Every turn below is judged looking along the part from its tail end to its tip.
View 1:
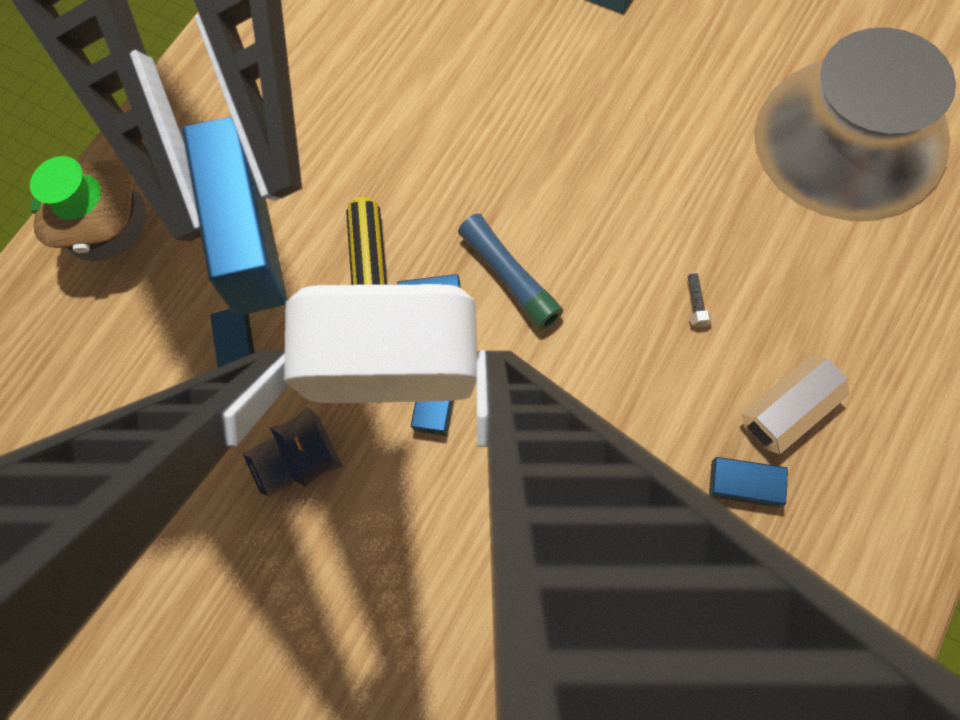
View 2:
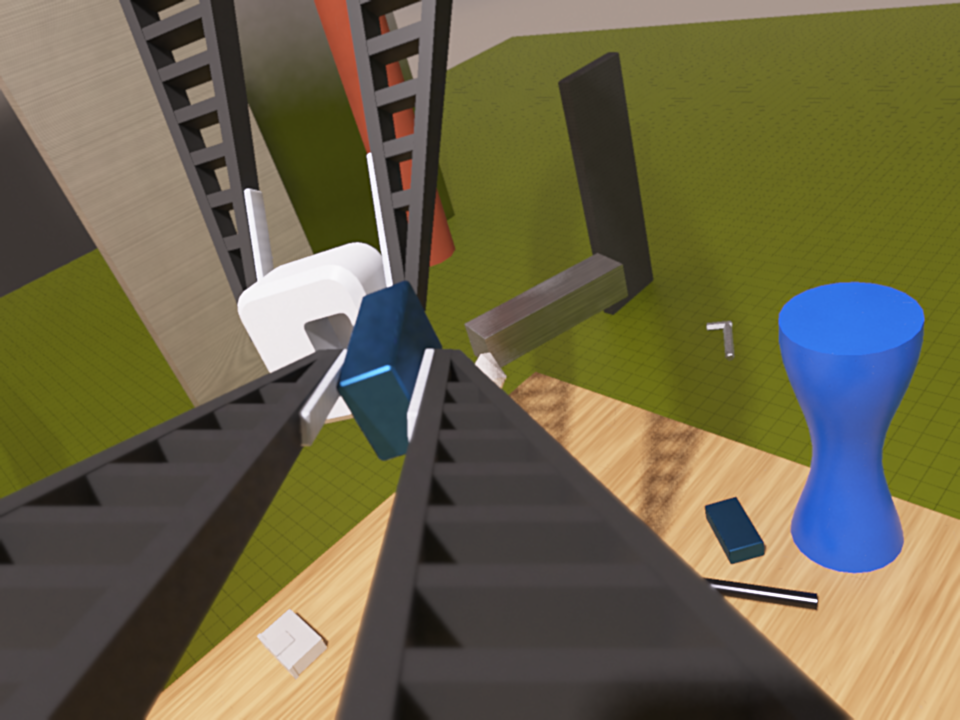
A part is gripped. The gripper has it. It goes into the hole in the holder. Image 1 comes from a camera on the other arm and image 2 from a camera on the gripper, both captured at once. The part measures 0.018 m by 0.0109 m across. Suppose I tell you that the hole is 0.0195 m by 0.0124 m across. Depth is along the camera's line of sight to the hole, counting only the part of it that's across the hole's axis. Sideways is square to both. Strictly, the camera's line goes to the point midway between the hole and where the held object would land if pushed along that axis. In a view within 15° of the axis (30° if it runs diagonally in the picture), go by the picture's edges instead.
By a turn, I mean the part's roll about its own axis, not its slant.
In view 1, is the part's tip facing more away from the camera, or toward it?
Toward

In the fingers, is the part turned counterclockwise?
Yes

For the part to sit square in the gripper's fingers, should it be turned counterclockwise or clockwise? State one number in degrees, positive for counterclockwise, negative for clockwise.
-22
